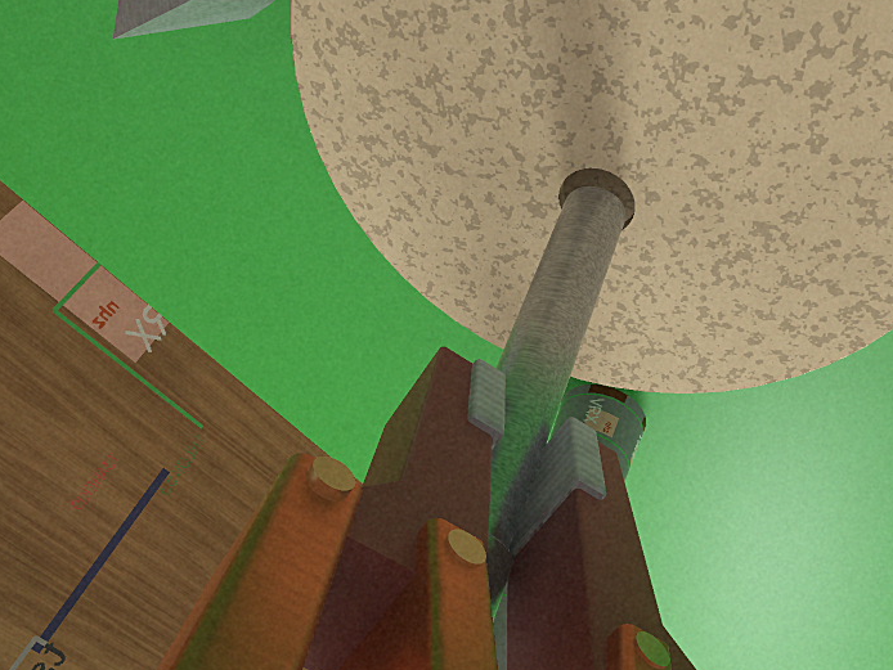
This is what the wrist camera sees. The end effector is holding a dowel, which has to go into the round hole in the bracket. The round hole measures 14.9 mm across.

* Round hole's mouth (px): (596, 202)
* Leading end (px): (594, 211)
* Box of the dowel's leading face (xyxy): [564, 186, 625, 236]
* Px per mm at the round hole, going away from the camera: 4.3
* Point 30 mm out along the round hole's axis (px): (548, 307)
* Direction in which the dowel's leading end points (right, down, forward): [0.32, -0.80, 0.51]
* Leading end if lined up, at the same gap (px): (593, 208)
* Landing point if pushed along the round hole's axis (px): (597, 206)

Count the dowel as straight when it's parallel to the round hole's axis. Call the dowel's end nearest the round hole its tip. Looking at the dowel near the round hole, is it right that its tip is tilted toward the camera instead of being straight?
Yes

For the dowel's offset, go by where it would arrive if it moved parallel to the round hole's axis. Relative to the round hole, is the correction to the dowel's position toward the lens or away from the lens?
Toward the lens

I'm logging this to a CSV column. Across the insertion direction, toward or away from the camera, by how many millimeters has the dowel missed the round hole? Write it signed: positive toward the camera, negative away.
-1

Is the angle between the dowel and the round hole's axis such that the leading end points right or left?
Left

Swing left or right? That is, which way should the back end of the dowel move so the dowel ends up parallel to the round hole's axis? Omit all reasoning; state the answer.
Left
